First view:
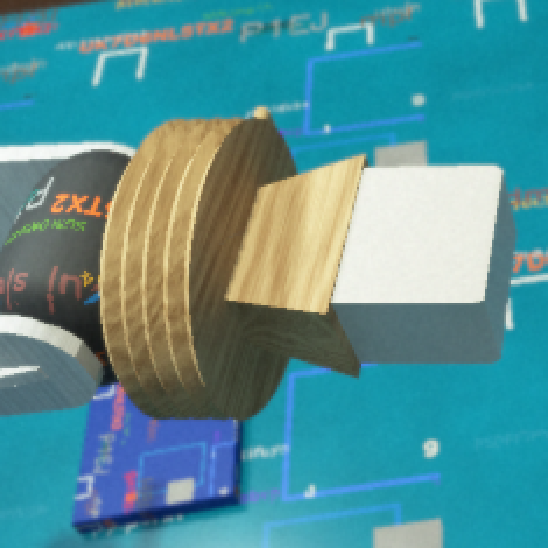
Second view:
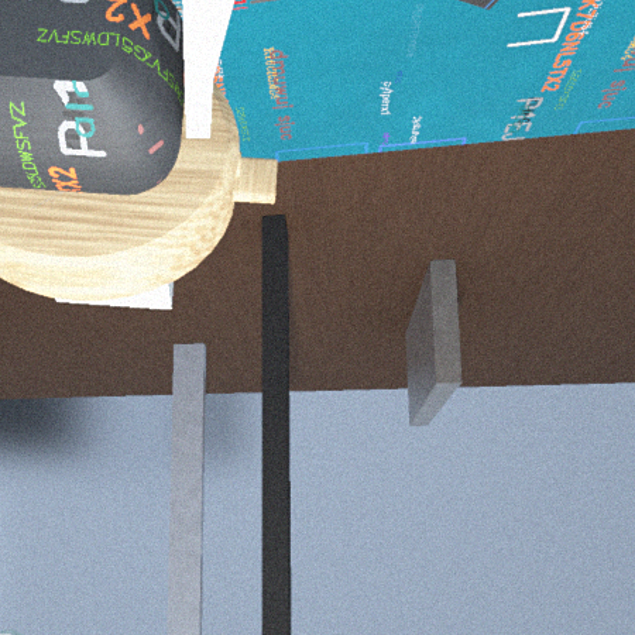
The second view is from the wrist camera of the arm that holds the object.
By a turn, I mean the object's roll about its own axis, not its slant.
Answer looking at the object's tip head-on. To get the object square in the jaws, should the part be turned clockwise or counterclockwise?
clockwise
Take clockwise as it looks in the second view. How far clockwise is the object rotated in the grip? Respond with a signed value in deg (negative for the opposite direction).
5
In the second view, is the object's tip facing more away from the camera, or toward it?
away
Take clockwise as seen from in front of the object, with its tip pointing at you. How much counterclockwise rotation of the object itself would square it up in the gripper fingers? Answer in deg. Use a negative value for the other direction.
-5
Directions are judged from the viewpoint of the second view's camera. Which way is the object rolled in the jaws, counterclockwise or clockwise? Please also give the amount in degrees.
5° clockwise
